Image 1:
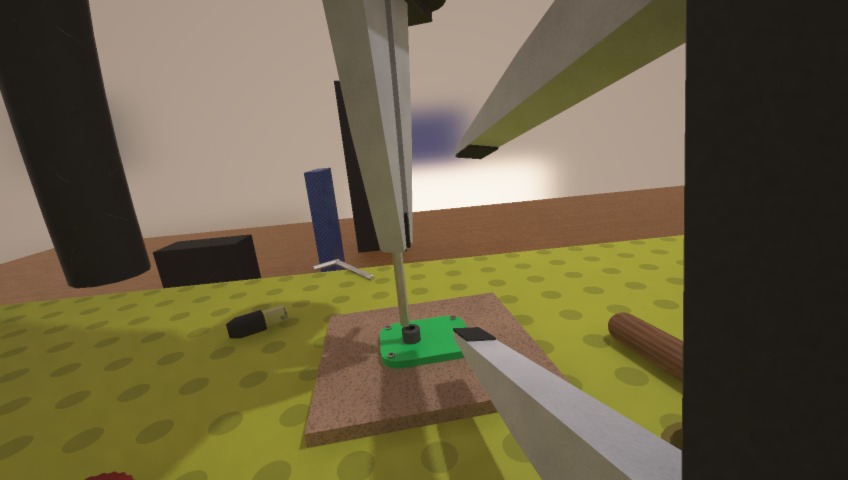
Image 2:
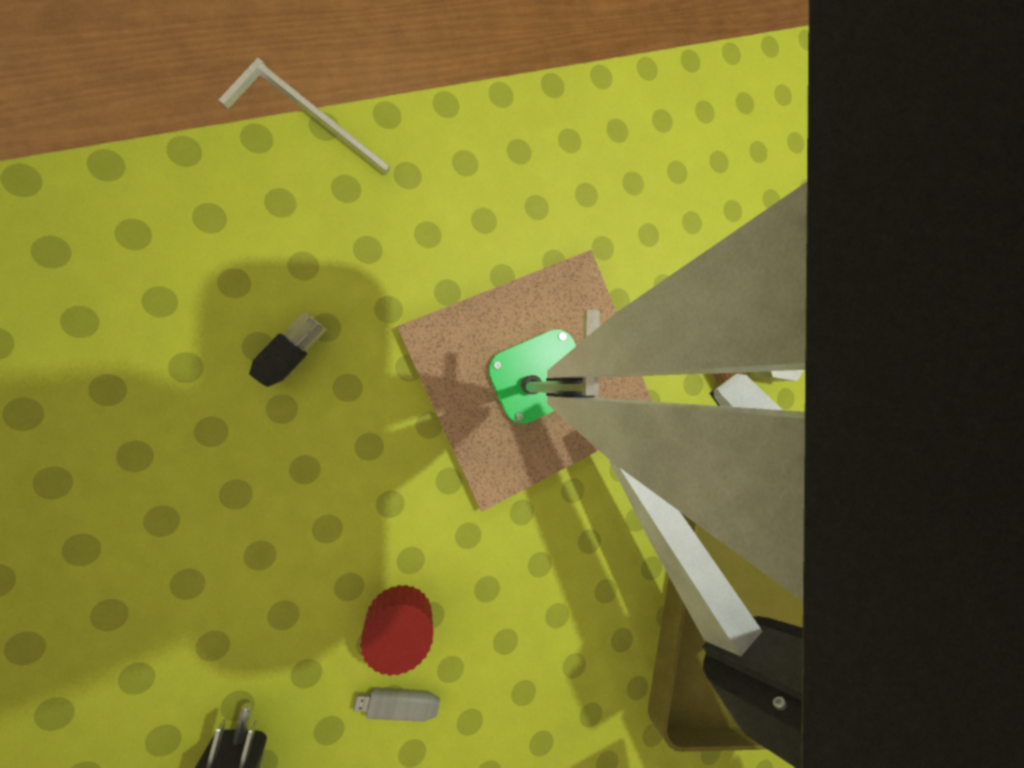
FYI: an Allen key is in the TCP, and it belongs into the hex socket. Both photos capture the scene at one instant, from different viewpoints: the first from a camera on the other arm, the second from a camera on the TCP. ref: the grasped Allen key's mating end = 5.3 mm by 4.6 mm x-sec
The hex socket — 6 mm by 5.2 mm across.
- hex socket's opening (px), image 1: (410, 328)
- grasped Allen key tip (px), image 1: (405, 325)
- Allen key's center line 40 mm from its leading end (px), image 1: (397, 256)
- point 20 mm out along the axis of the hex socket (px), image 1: (407, 294)
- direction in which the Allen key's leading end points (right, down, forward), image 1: [0.09, 0.96, 0.26]
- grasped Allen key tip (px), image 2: (530, 386)
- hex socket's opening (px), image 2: (533, 384)
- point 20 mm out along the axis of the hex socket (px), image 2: (545, 384)
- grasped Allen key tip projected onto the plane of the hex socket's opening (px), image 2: (528, 386)
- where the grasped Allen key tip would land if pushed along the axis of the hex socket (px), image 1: (405, 328)
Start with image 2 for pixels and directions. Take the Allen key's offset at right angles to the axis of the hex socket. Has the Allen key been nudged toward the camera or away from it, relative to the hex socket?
Toward it
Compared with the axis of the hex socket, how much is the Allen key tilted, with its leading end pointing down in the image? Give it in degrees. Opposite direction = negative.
0
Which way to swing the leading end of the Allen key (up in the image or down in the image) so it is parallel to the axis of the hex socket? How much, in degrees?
0 deg
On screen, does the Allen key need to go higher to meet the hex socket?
Yes
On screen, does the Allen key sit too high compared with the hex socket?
No
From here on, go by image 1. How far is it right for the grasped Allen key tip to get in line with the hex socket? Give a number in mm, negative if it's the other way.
3
